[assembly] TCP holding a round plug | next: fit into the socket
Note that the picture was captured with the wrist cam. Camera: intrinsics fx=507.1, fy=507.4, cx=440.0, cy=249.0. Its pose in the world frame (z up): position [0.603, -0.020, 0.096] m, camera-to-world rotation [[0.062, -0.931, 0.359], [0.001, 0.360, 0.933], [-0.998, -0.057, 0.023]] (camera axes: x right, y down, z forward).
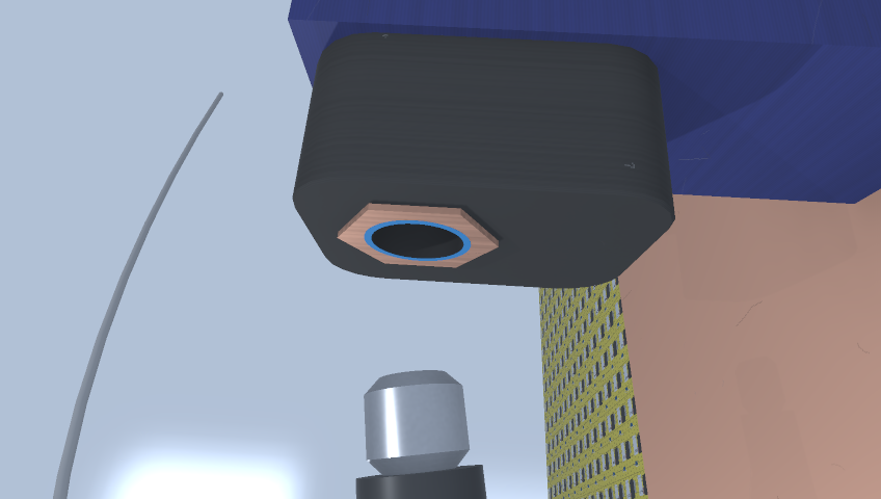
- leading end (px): (412, 376)
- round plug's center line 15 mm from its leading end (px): (420, 478)
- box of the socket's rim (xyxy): [371, 223, 463, 258]
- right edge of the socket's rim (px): (463, 246)
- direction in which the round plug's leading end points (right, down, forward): [-0.10, -0.92, 0.37]
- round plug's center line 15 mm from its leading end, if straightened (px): (404, 479)
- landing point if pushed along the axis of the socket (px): (423, 244)
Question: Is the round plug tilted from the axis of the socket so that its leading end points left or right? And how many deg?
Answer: left, 9 degrees
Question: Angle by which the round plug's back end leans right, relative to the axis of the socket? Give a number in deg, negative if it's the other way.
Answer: 9
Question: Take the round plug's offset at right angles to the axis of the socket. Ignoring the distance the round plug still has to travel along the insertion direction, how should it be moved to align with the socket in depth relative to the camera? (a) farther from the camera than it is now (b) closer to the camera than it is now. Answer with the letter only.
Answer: b
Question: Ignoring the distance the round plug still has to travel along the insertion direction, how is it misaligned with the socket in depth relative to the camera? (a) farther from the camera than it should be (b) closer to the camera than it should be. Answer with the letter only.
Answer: a
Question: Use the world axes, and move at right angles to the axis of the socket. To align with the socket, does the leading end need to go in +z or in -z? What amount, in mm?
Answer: +z, 0.9 mm
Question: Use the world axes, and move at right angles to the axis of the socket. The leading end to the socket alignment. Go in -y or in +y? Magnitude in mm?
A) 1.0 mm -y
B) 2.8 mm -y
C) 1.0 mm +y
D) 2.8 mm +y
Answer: A
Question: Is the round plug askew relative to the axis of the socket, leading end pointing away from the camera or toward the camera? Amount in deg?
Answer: away, 1 degree
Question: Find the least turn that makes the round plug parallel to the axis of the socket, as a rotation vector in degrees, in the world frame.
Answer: [0, 9, -1]
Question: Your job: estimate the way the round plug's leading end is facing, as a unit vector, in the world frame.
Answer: [0.99, 0.01, 0.16]
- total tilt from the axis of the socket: 9 degrees
